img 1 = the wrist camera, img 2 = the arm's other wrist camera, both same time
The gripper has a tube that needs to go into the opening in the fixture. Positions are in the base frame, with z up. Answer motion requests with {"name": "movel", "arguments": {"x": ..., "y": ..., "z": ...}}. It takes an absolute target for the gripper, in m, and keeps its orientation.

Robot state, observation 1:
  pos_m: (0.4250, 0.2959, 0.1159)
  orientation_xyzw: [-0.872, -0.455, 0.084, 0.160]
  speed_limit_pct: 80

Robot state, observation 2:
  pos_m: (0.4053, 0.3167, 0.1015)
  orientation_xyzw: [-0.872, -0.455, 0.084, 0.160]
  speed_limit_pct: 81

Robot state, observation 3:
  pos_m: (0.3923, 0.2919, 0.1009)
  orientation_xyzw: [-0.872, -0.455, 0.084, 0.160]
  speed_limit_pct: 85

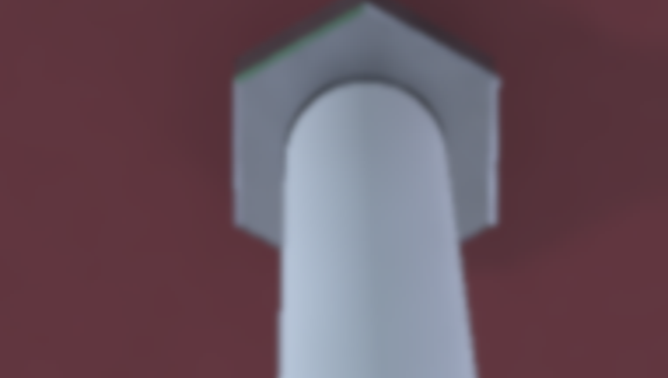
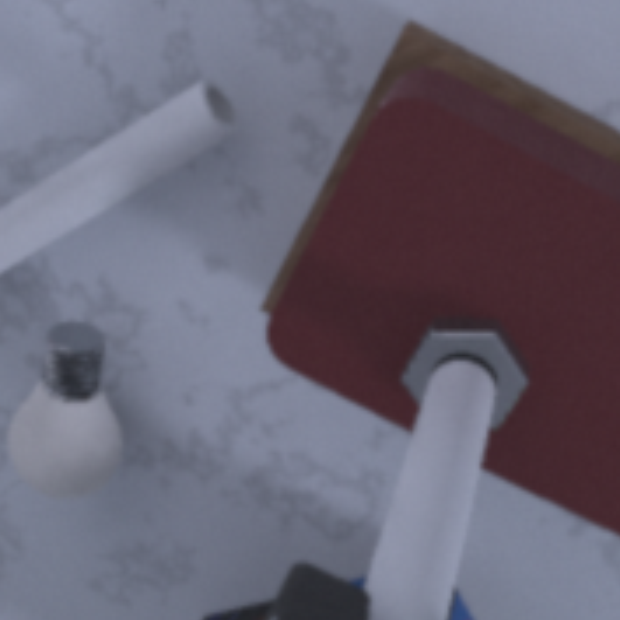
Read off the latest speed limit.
85%
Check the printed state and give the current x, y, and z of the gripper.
(0.3923, 0.2919, 0.1009)
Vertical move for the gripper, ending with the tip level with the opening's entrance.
{"name": "movel", "arguments": {"x": 0.3923, "y": 0.2919, "z": 0.0986}}
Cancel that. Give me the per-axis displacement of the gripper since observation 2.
(-0.0130, -0.0248, -0.0006)
